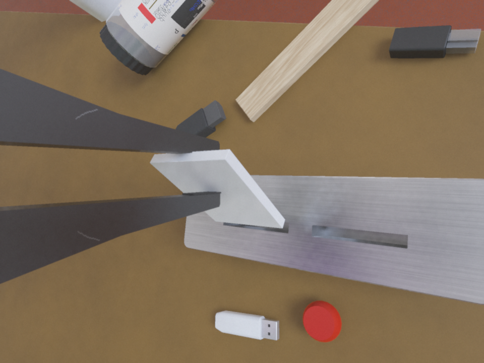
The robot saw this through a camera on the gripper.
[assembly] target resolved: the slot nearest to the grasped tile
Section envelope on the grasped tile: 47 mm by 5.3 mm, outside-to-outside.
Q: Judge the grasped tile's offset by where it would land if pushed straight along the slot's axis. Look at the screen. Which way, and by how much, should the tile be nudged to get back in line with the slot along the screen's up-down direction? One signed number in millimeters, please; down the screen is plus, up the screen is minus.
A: +1.9 mm
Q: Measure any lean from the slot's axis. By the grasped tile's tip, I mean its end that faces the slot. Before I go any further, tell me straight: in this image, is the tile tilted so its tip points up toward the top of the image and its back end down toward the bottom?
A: No
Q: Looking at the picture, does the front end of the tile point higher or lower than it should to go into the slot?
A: lower
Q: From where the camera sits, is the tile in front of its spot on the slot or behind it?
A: in front
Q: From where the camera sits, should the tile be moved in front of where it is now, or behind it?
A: behind
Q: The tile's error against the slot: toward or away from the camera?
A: Toward
